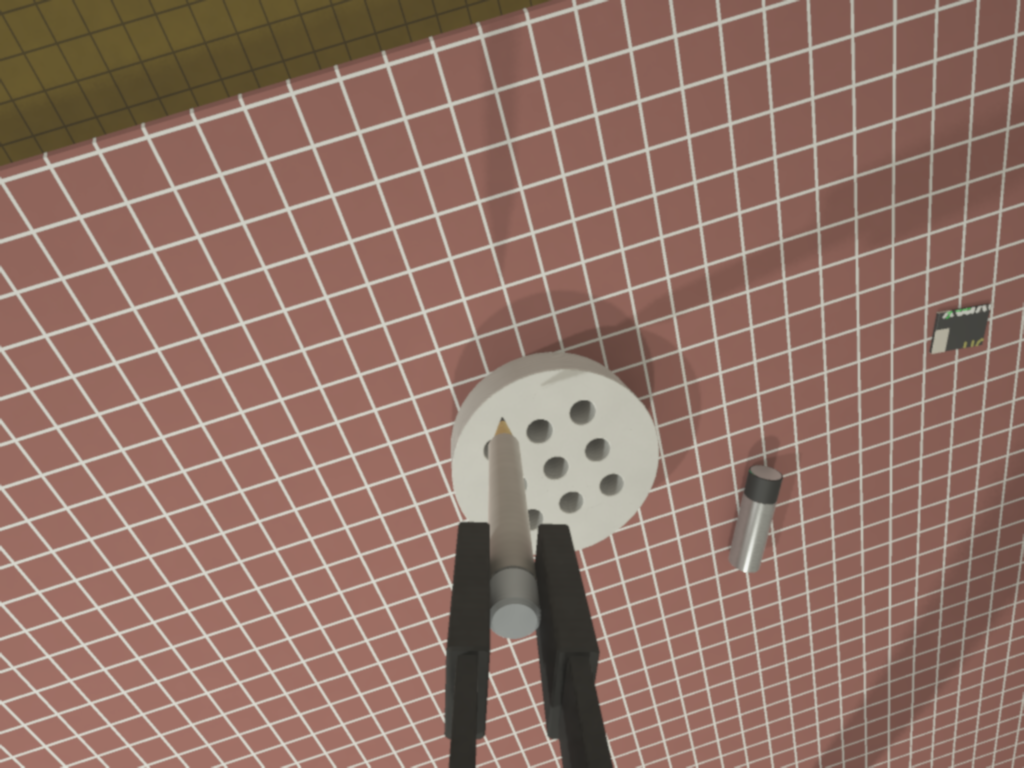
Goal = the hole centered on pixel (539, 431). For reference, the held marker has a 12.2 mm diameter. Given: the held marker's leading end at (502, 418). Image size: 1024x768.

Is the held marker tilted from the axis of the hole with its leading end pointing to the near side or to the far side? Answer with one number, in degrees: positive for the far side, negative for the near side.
2

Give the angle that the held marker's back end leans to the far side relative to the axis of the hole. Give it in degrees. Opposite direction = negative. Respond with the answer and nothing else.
-2

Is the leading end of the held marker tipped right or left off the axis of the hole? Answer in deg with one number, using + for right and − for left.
5

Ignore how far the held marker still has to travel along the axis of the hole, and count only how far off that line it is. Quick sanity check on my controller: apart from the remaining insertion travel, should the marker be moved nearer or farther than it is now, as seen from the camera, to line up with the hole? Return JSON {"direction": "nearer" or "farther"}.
{"direction": "farther"}

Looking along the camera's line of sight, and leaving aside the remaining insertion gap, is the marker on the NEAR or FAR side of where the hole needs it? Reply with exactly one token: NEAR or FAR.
NEAR

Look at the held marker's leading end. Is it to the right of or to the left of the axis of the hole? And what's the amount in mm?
left, 14.2 mm

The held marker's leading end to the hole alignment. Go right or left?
right
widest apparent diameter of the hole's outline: 27 px
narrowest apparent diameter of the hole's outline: 24 px
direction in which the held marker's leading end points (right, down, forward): [-0.04, -0.34, 0.94]
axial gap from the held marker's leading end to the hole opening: 17.2 mm
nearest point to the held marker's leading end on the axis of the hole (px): (546, 447)
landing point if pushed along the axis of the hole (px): (498, 403)
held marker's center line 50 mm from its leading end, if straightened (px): (519, 477)
